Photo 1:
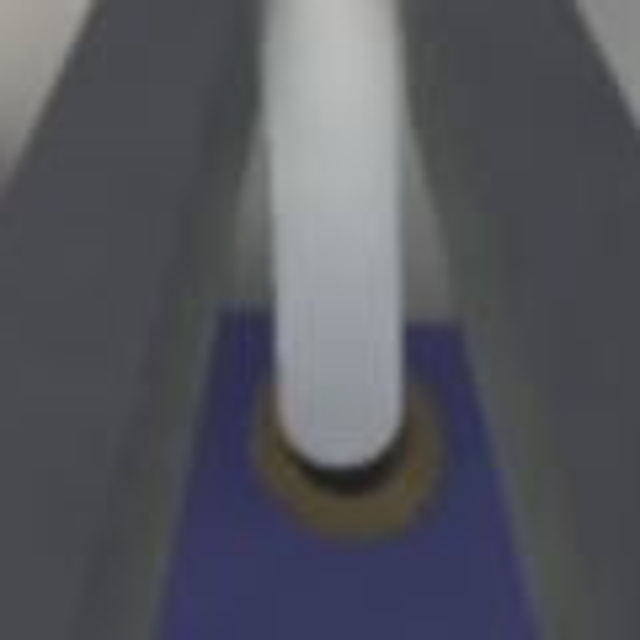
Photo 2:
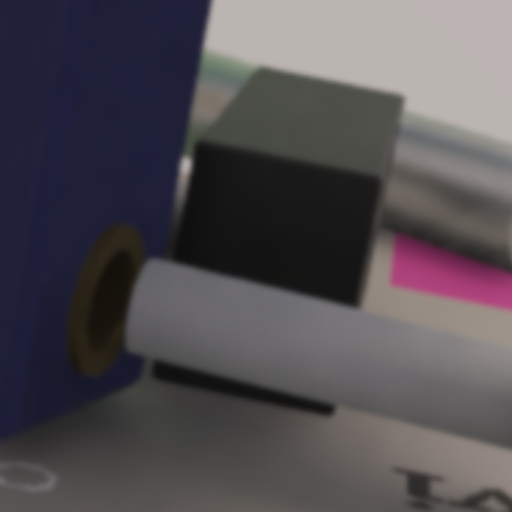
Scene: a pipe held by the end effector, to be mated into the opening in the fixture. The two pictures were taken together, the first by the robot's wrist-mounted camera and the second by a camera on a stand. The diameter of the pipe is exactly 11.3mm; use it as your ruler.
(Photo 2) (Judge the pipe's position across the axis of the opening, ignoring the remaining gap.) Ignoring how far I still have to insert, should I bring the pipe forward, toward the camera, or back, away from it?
I should bring it forward.

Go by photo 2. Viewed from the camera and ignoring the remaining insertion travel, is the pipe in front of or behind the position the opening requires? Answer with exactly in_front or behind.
behind

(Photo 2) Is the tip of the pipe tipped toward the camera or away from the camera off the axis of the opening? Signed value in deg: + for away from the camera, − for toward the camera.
-7

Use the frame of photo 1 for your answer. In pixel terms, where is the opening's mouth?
[345, 430]

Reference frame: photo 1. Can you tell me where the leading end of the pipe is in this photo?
[340, 406]

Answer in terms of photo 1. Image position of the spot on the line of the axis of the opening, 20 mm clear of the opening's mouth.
[369, 271]

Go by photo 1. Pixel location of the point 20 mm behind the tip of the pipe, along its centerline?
[336, 242]

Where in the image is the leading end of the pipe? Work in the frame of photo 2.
[141, 305]

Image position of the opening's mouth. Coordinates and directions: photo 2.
[111, 301]

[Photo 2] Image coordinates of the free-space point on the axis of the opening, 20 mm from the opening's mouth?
[267, 345]

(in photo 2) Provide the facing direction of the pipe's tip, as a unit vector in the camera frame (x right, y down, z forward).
[-0.95, -0.24, 0.21]

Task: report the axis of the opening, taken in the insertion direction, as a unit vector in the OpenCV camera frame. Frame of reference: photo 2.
[-0.91, -0.25, 0.32]

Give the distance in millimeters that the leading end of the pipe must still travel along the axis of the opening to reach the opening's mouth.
3.5 mm

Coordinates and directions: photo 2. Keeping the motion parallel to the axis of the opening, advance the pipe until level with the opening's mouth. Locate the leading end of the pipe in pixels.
[115, 298]

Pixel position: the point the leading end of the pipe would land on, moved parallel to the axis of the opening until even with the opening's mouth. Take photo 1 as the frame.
[336, 432]
